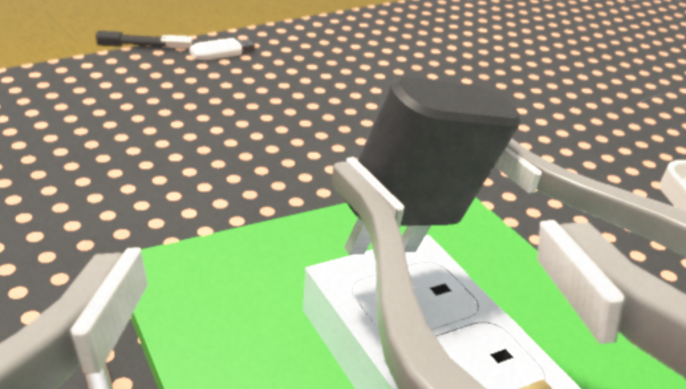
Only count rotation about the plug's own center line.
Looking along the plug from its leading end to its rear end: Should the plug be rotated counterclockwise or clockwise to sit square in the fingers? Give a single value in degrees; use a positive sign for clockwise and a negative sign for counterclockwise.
3
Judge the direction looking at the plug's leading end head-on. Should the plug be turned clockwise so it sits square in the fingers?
yes
